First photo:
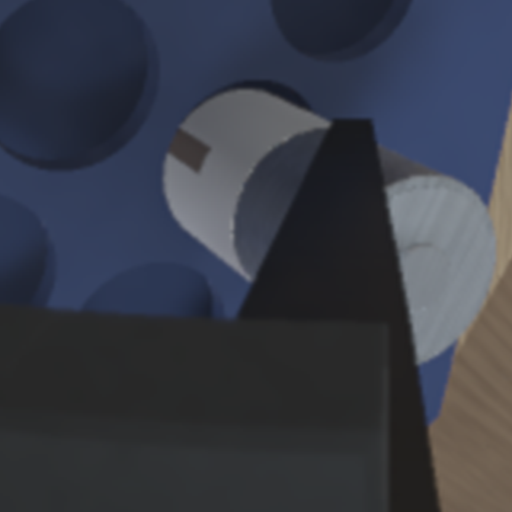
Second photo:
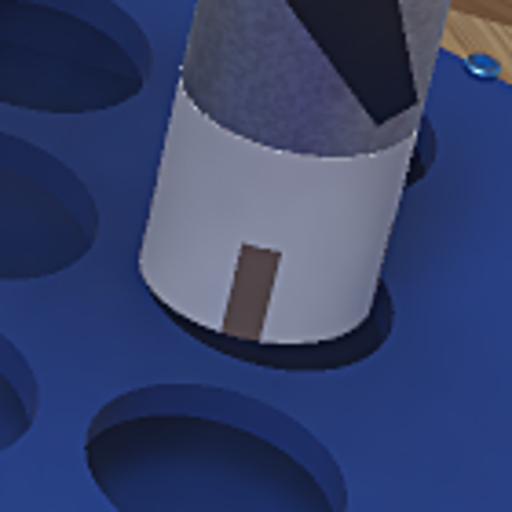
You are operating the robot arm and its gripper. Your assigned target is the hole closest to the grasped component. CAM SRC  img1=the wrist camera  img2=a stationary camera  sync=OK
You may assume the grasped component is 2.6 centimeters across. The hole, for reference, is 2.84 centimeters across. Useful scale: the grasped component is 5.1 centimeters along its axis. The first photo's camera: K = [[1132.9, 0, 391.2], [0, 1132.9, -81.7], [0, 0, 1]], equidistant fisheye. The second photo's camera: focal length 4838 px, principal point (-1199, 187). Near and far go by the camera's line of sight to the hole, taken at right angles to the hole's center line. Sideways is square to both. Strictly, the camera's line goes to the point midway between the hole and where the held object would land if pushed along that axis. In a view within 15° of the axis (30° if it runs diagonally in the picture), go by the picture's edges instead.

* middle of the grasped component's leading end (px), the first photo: (238, 168)
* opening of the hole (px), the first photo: (245, 162)
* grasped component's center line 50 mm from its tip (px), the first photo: (415, 276)
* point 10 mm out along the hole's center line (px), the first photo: (274, 186)
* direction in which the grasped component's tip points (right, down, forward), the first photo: [-0.55, -0.08, 0.83]
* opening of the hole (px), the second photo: (268, 288)
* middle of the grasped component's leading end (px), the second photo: (255, 280)
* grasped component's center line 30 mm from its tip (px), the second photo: (309, 57)
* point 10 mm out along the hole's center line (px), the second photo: (290, 221)
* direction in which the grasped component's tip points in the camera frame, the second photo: [-0.03, 0.83, 0.55]
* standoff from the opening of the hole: 1.5 mm
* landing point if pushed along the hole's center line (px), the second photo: (251, 289)
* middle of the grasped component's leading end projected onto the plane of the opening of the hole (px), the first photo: (234, 164)
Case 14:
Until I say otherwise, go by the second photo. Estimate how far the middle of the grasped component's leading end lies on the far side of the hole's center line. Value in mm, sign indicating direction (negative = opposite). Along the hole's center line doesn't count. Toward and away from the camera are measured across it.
-1.2
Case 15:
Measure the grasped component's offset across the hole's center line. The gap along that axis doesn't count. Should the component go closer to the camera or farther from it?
Farther
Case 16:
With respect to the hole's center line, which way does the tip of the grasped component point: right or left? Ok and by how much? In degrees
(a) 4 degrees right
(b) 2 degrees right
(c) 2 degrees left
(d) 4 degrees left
a
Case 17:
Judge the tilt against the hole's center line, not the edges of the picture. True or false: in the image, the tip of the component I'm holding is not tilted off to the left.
True
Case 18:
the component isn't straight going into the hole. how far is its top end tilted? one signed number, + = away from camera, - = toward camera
+5°
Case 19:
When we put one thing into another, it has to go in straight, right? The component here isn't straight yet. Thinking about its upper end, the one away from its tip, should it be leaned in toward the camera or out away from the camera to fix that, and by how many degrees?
In toward the camera, 5 degrees.
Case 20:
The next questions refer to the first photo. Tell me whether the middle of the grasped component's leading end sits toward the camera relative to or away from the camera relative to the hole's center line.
toward
